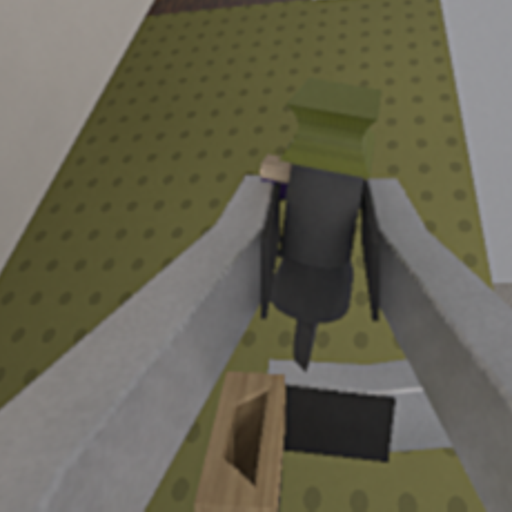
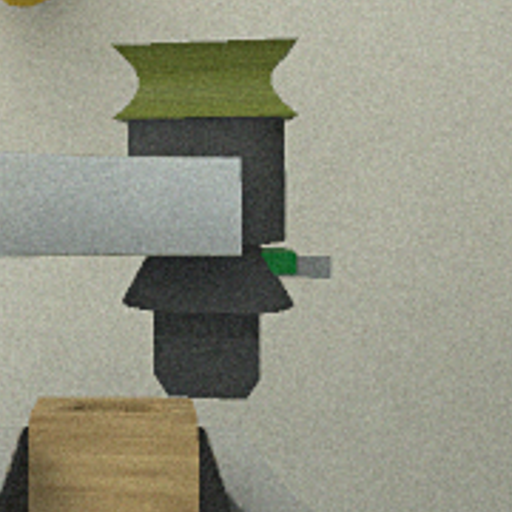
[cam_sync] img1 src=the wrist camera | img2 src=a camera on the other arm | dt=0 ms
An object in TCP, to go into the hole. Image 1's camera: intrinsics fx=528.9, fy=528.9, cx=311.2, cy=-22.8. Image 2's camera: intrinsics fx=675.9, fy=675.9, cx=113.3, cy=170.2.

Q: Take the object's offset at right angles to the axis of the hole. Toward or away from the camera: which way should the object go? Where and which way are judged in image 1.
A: Toward the camera

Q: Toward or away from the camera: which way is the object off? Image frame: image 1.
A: Away from the camera

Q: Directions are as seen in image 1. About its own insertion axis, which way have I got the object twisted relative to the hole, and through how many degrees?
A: Clockwise, through 8 degrees.

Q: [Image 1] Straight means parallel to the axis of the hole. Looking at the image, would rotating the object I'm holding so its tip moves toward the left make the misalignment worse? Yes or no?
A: Yes

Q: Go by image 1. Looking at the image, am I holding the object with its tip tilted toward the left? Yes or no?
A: Yes

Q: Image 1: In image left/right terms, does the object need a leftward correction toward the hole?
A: Yes

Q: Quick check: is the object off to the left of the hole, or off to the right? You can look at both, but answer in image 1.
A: It's off to the right.
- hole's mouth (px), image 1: [246, 429]
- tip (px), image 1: [303, 350]
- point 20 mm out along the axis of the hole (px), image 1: [250, 322]
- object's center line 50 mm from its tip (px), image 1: [335, 119]
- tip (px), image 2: [207, 395]
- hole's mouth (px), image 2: [114, 406]
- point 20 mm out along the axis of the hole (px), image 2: [114, 290]
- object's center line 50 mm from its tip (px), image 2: [204, 82]
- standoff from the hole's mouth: 4.4 mm
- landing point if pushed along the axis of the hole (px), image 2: [207, 423]
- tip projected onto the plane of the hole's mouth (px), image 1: [303, 371]

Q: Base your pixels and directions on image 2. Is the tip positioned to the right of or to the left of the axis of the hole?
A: right

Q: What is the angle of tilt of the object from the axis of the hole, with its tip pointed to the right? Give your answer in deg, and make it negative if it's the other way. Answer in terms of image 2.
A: 0
